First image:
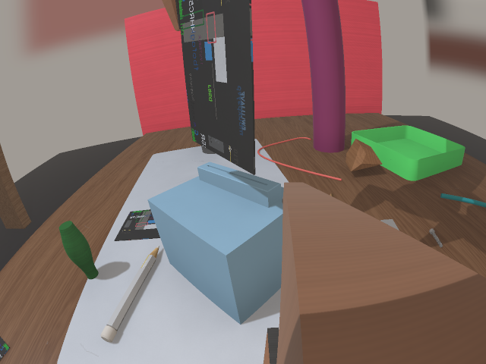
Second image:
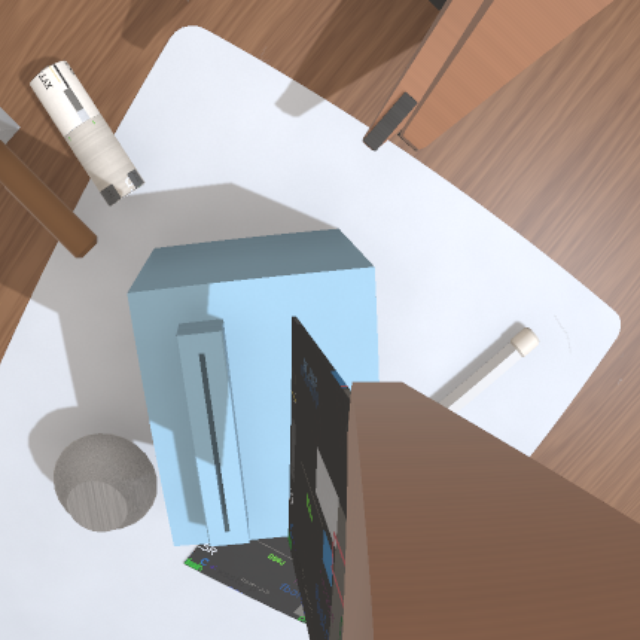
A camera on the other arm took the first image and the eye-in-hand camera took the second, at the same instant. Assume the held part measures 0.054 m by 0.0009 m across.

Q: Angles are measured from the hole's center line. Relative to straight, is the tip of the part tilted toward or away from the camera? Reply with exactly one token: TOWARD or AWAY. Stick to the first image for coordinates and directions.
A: AWAY

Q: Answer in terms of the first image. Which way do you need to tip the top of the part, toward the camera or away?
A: away

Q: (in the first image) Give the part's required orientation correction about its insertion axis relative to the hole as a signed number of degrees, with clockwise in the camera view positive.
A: -6°

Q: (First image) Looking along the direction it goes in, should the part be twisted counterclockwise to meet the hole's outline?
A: Yes.

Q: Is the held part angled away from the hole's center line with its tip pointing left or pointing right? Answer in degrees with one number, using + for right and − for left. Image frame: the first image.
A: -3

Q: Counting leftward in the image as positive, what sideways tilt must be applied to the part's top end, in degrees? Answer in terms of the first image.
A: 3°

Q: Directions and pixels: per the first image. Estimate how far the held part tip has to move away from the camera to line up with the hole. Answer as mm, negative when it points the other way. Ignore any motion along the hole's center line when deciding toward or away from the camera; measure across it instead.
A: 22.9

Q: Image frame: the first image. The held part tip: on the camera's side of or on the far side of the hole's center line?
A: camera's side

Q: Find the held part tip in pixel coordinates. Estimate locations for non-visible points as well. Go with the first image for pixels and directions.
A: [219, 154]

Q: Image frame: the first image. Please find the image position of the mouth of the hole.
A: [233, 173]

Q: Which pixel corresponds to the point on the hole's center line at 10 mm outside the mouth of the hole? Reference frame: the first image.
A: [231, 159]

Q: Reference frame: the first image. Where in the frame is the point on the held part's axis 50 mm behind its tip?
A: [210, 54]

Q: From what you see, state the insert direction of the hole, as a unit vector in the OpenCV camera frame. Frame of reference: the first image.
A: [0.10, 0.89, 0.44]

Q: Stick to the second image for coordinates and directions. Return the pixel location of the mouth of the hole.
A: [215, 449]

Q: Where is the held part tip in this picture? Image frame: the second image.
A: [292, 435]

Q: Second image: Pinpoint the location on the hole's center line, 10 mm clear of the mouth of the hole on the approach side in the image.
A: [214, 468]

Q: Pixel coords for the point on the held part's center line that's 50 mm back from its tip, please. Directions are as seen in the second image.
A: [329, 545]

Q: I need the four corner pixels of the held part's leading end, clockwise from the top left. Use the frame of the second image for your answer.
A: [291, 322], [296, 322], [291, 534], [288, 535]

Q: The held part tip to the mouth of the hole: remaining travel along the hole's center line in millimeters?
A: 21.7 mm

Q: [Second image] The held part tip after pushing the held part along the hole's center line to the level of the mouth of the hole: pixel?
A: [285, 395]

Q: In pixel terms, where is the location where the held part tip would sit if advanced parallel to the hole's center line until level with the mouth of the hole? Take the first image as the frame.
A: [224, 192]
